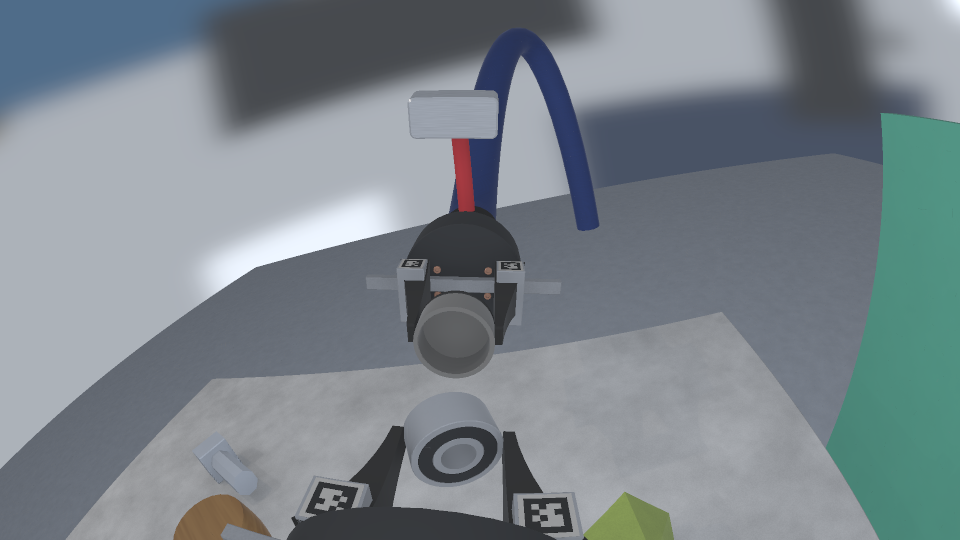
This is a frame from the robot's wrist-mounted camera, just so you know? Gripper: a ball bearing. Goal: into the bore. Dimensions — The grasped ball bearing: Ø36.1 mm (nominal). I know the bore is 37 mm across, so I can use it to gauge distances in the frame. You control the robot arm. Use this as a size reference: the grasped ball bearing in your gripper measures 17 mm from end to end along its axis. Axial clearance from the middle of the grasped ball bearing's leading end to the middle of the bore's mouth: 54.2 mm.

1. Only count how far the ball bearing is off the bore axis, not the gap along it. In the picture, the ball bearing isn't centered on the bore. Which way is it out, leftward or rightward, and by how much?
Rightward, 3.0 mm
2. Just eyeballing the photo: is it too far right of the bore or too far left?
It's too far right.
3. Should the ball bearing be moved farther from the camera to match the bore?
No
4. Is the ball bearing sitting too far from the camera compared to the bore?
Yes
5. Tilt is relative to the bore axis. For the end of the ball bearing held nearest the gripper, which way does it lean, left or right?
right
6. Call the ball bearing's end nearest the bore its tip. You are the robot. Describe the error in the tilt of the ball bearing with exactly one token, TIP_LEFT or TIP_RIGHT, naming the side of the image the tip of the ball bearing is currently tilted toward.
TIP_LEFT
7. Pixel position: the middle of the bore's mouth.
(453, 344)
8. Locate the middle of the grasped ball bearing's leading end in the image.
(447, 427)
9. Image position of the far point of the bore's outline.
(449, 373)
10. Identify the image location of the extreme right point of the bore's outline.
(489, 350)
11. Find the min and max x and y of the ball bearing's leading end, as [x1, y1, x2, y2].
[403, 391, 489, 457]
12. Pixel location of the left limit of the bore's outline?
(418, 338)
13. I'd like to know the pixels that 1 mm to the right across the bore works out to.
2.0
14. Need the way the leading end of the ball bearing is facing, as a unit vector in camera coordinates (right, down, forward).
[-0.31, -0.32, 0.89]
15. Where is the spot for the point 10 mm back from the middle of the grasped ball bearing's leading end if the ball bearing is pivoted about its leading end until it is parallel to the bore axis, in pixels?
(444, 443)
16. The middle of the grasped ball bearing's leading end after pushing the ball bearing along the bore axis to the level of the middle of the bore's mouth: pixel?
(457, 359)
